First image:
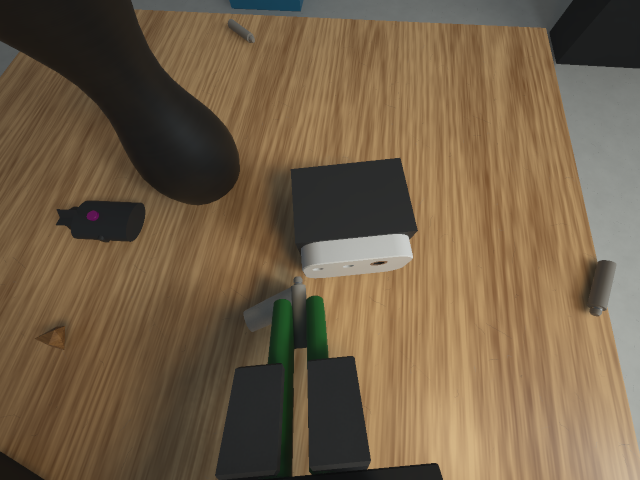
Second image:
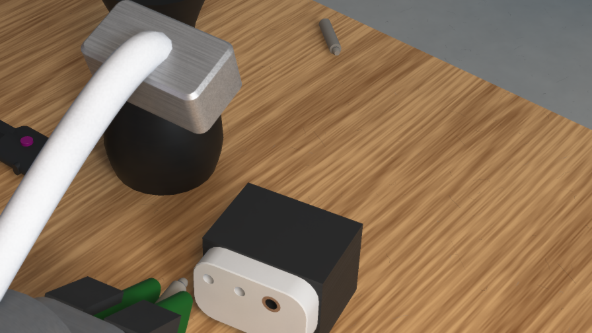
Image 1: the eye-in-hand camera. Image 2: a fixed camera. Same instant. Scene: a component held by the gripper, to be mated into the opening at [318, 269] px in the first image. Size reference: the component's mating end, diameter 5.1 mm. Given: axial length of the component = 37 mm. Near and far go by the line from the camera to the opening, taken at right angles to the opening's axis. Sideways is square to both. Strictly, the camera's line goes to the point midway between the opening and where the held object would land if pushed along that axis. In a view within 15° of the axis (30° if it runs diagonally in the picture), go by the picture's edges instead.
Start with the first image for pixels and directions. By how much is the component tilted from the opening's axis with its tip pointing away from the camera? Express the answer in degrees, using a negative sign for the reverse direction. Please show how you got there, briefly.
If it were straight, the component would be seen about 79° from end-on
It's seen about 77° from end-on
Its back end leans 79 - 77 = 2° toward the camera, so its tip points away from the camera
Answer: 2
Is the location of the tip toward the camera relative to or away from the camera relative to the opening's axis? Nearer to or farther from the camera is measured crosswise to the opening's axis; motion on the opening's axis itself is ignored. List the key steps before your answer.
The first image: tip at (297, 277), opening at (318, 269)
The second image: tip at (184, 280), opening at (208, 279)
Let g be the gap along the axis, d the offset away from the first image's camera, and s the offset to the right in the first image
s ≈ -11.7 mm
In the first image it looks 3.3 mm out along the axis: 0.98 g + 0.22 d + 0.01 s = 3.3
In the second image it looks -8.5 mm across the axis (right is positive): 0.38 d + 0.93 s = -8.5
Solving: g = 2.1 mm, d = 6.3 mm
Answer: away
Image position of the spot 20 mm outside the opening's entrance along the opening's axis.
(321, 306)
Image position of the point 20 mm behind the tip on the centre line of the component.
(300, 313)
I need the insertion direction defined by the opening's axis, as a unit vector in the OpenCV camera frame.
[-0.09, -0.94, 0.32]
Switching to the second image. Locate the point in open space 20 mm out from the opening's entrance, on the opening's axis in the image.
(186, 306)
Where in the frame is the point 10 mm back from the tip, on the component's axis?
(173, 293)
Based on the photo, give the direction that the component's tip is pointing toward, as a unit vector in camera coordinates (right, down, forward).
[0.44, -0.55, 0.71]
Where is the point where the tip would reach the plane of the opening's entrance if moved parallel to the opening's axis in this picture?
(186, 277)
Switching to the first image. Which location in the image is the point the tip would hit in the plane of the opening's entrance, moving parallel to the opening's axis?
(297, 273)
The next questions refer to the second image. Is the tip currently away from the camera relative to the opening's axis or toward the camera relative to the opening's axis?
away
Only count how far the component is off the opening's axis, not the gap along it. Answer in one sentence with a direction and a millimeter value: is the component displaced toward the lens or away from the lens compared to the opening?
It is displaced 10.1 mm away from the lens.
